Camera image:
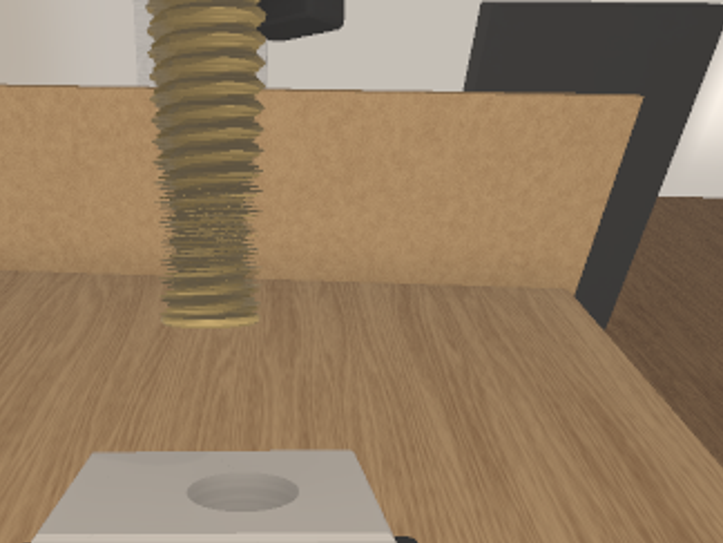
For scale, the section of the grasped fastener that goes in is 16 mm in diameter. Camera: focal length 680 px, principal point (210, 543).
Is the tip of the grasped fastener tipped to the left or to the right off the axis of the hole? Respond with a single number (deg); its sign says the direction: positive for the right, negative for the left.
0
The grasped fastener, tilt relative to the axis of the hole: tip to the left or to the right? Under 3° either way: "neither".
neither
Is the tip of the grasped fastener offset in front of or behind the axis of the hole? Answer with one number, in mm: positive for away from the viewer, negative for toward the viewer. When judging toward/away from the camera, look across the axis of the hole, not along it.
15.4
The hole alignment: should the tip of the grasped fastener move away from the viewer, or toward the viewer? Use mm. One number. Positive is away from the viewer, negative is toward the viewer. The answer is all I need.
-15.4
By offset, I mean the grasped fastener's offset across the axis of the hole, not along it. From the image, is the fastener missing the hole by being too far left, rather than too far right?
Yes
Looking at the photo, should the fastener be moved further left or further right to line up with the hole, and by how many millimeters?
Further right, 4.5 mm
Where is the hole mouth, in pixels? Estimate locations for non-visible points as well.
(242, 490)
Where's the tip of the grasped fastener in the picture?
(210, 322)
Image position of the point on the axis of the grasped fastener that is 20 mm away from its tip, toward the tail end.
(208, 176)
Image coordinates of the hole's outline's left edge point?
(186, 491)
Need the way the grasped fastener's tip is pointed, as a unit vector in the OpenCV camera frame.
[0.02, 0.91, 0.41]
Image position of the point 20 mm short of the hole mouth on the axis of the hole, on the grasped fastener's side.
(242, 351)
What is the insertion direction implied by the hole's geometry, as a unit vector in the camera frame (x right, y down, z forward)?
[0.02, 0.91, 0.42]
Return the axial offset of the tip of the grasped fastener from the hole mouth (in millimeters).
22.0
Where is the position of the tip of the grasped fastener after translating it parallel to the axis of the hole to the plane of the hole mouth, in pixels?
(213, 459)
